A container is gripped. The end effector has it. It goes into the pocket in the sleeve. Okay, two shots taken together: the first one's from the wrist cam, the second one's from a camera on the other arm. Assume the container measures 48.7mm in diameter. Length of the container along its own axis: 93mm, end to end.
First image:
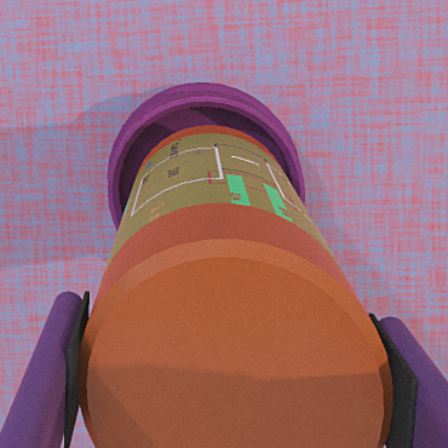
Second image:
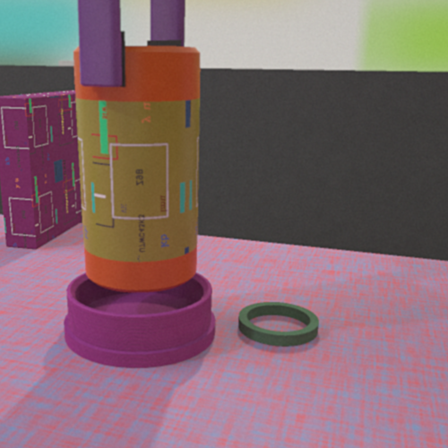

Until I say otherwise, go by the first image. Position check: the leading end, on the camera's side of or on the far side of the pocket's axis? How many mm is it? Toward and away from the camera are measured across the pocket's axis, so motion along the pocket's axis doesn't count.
0.4 mm to the far side
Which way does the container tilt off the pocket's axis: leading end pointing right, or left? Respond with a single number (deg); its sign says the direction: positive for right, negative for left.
1
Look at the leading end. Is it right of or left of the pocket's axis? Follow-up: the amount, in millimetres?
1.4 mm right
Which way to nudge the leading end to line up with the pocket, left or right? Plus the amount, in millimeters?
1.4 mm left
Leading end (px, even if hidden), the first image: (210, 200)
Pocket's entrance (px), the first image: (204, 193)
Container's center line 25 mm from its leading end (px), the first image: (213, 230)
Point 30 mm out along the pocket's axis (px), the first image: (209, 228)
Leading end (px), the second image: (141, 272)
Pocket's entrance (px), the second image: (140, 286)
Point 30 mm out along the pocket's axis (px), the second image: (139, 220)
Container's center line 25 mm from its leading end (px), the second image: (140, 218)
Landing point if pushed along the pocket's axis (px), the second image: (141, 284)
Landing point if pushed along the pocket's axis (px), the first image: (209, 194)
